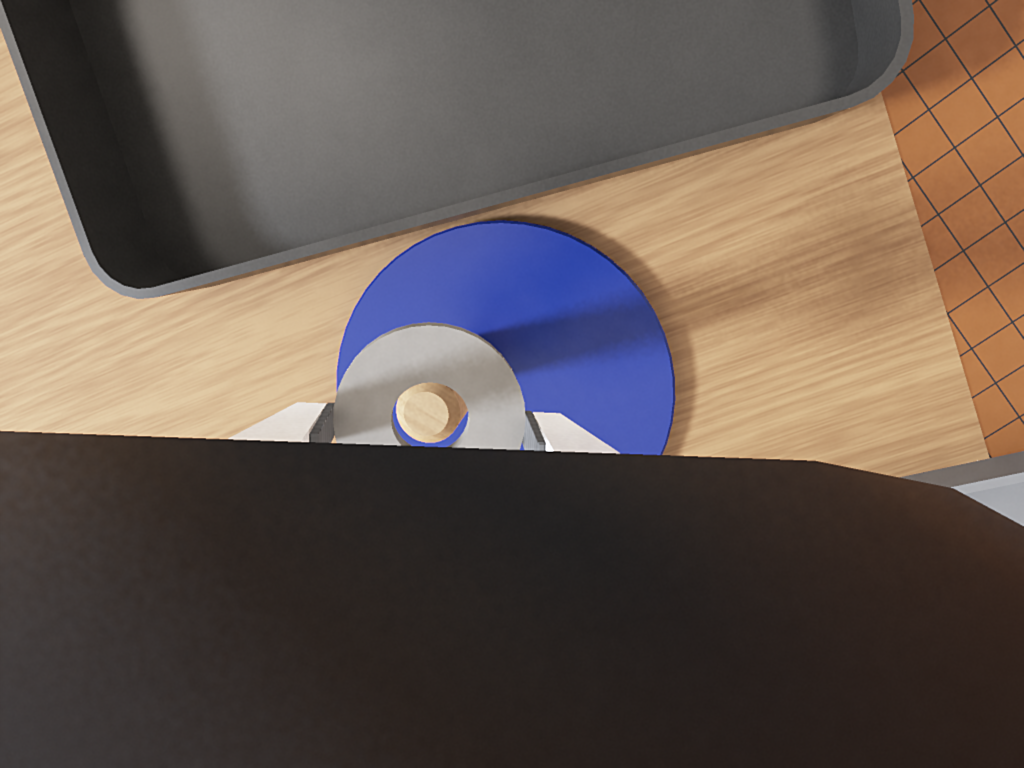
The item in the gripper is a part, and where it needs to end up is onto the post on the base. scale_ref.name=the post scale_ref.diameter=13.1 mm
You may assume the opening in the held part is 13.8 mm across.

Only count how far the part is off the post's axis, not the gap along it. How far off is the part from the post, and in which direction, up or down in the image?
3.1 mm up
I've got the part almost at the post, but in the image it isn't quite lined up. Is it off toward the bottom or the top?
top
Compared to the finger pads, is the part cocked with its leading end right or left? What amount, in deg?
0°
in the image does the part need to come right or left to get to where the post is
left
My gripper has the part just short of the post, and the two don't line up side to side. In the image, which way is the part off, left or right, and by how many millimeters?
Right, 3.6 mm
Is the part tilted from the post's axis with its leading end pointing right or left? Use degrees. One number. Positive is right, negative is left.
-12
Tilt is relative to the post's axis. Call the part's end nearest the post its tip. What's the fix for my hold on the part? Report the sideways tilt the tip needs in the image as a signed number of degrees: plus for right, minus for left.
12°
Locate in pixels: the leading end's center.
[430, 414]
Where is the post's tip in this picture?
[425, 414]
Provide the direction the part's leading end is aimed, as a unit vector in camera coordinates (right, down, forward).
[-0.09, -0.22, 0.97]
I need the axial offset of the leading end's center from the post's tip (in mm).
11.1
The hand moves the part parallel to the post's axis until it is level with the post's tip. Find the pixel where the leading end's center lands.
[443, 399]
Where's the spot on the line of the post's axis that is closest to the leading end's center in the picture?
[412, 429]
